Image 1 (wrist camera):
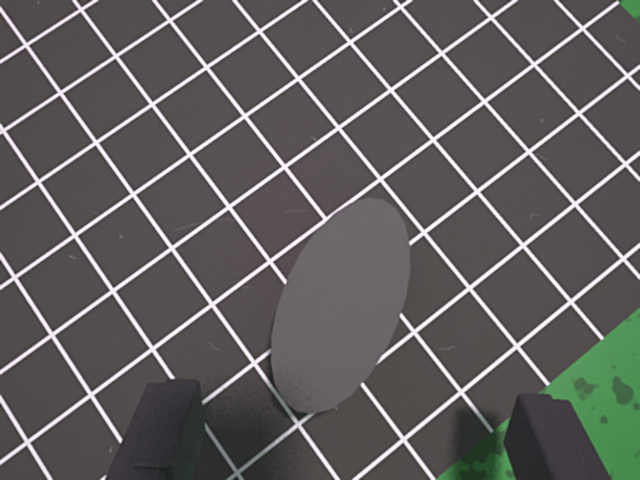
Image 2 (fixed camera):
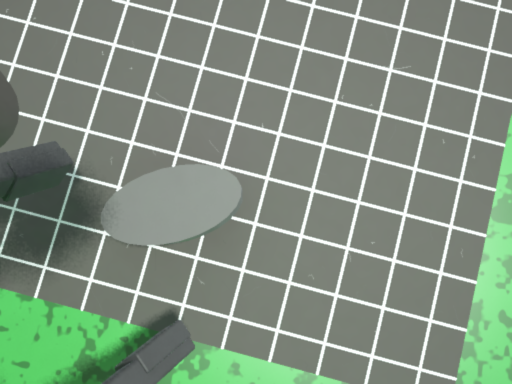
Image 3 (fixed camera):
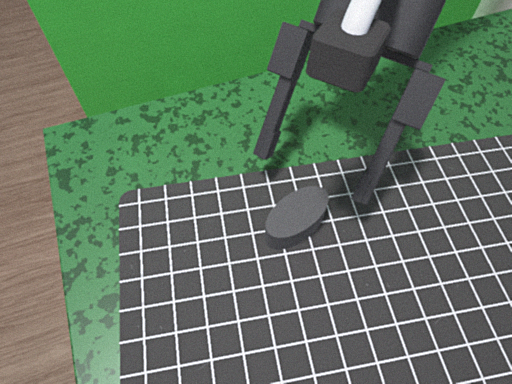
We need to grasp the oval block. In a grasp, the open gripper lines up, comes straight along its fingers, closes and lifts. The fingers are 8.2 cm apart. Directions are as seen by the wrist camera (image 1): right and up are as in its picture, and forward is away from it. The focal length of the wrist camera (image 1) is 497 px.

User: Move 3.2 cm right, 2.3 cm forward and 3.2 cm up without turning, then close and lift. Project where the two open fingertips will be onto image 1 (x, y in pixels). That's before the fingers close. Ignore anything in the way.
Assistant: (323, 280) and (584, 290)

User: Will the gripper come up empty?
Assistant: Yes.
